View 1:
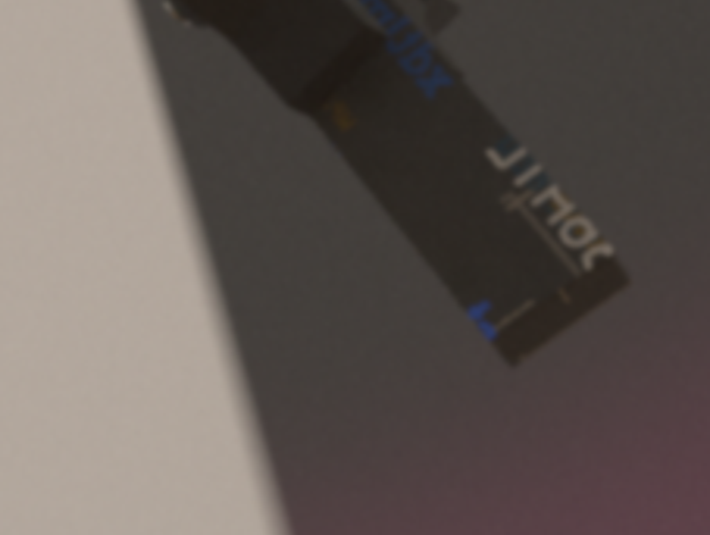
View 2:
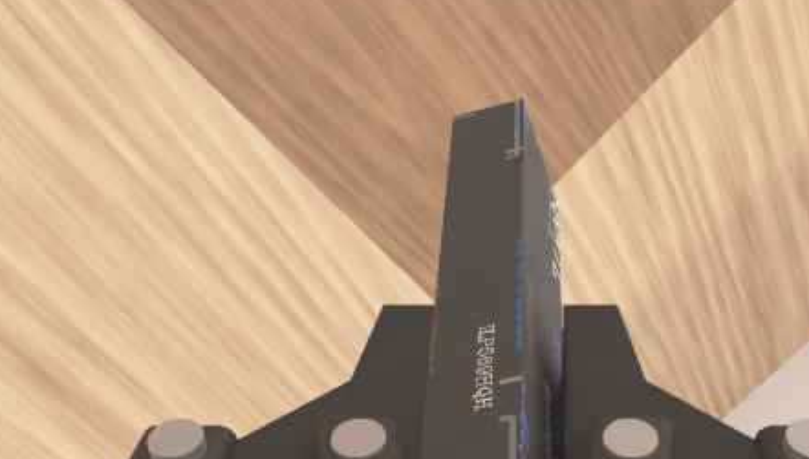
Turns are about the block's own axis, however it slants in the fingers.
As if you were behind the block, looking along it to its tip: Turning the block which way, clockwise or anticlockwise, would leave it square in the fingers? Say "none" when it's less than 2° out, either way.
clockwise
